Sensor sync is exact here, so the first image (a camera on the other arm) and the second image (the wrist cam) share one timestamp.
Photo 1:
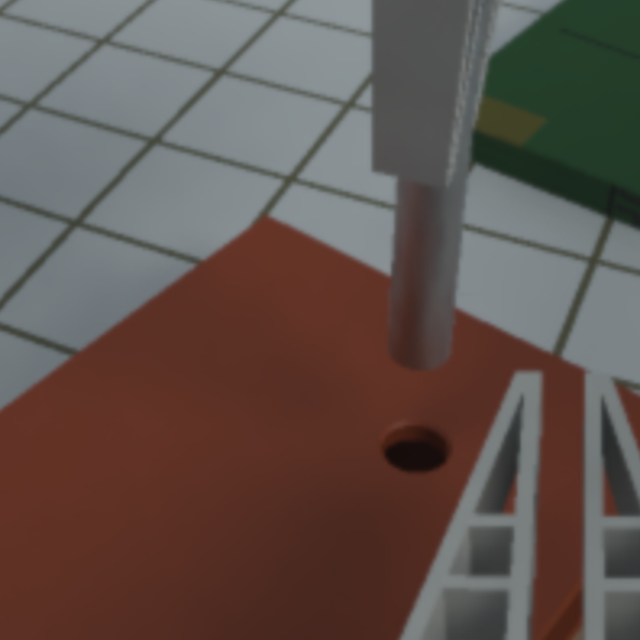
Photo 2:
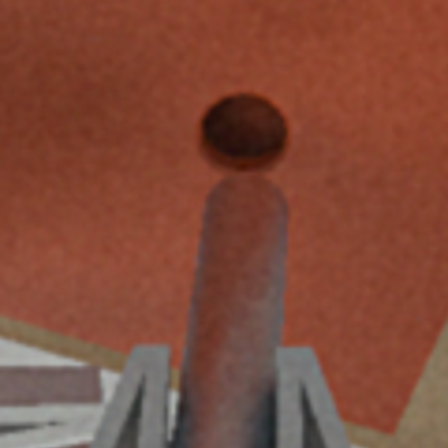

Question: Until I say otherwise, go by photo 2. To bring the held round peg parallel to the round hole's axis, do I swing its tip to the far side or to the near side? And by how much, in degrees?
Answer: 0°

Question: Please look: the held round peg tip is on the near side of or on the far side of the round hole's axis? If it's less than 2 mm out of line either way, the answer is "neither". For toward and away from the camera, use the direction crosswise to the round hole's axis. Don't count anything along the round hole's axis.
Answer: neither

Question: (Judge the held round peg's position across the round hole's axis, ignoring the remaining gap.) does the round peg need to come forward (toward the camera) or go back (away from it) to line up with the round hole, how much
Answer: back, 1 mm

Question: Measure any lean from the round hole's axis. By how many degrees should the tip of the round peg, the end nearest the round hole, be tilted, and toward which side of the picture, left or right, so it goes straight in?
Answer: 3° to the left

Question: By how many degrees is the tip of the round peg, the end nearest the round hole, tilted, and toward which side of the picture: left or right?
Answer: 3° to the right
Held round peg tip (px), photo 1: (418, 348)
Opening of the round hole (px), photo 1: (415, 446)
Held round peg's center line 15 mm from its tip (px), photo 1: (425, 261)
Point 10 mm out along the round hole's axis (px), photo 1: (419, 395)
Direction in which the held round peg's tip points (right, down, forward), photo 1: [-0.12, 0.82, 0.56]
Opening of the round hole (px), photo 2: (243, 135)
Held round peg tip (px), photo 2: (246, 210)
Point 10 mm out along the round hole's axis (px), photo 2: (243, 179)
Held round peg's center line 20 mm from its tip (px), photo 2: (235, 320)
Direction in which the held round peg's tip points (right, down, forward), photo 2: [0.06, -0.38, 0.92]
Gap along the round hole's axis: 18 mm
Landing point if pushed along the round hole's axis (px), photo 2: (246, 129)
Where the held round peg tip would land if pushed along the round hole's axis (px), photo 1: (410, 443)
